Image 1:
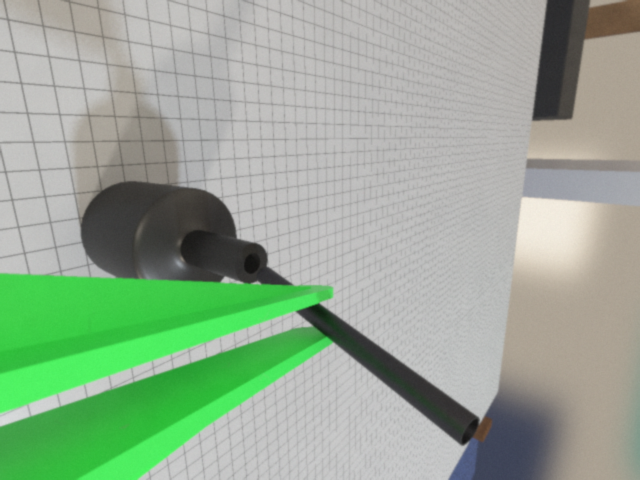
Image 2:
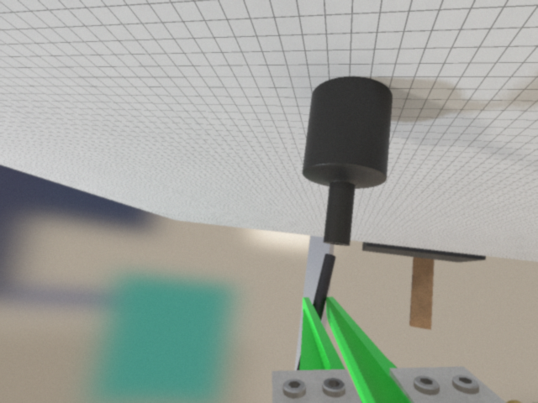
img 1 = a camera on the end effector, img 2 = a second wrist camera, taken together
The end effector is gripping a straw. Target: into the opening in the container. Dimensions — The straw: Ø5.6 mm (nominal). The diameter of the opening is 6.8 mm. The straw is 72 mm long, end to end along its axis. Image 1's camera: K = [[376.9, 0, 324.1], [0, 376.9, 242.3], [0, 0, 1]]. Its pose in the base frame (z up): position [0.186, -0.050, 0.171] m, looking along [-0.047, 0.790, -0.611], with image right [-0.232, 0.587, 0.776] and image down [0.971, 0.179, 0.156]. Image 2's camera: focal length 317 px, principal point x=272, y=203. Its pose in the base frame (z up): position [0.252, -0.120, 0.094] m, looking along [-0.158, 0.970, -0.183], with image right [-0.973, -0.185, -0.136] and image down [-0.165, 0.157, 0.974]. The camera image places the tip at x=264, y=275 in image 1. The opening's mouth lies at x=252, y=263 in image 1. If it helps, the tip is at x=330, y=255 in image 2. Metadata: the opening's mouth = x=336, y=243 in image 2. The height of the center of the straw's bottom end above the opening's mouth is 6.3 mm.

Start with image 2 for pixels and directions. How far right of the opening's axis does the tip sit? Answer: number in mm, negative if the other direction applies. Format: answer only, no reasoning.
-2

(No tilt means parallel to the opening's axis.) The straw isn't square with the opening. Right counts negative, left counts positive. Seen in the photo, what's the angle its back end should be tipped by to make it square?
-7°

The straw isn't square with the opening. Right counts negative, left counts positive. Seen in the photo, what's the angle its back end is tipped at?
7°

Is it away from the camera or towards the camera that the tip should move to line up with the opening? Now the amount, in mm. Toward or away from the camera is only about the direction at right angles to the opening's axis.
Away, 1 mm

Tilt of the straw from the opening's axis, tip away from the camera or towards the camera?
Away

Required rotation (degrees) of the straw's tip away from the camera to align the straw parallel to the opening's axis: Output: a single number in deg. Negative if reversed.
-13
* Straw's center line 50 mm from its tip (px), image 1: x=379, y=362
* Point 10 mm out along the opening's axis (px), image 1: x=273, y=269
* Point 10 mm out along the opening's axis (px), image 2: x=334, y=263
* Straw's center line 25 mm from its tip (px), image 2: x=318, y=305
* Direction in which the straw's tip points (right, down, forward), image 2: [0.29, -0.88, 0.37]
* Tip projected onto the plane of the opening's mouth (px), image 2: x=331, y=243
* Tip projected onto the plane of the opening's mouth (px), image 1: x=251, y=270
